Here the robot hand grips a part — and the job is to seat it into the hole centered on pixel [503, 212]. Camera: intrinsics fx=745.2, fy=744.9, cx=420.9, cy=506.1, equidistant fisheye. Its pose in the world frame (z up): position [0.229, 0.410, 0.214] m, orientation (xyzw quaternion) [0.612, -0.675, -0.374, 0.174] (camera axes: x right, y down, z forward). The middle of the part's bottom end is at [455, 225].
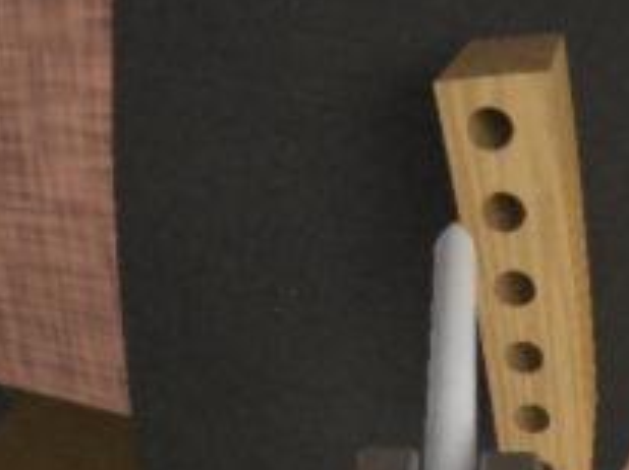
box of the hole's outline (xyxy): [480, 192, 526, 232]
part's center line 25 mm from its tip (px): [453, 288]
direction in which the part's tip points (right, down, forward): [0.05, -0.85, 0.53]
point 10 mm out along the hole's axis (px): [498, 228]
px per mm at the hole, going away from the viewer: 3.5
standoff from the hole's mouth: 1.3 mm
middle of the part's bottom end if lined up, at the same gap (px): [502, 214]
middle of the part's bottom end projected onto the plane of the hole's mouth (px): [456, 223]
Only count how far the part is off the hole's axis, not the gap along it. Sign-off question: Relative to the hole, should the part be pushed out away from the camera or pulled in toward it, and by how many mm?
In toward the camera, 8.0 mm
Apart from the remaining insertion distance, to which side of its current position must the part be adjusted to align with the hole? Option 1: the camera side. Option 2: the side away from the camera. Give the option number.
1
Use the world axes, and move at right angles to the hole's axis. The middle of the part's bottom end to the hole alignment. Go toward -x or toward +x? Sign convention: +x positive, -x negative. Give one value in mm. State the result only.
2.3
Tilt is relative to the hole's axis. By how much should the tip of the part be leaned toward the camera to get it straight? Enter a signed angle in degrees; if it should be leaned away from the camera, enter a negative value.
-7°
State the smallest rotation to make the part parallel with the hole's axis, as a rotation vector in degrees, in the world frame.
[-8, 12, 0]
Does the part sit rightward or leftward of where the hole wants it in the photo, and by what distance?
Leftward, 10.2 mm
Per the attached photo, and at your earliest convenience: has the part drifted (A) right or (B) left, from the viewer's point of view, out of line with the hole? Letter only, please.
B
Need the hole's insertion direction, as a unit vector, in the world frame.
[0.00, 0.00, -1.00]
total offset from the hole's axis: 13.0 mm
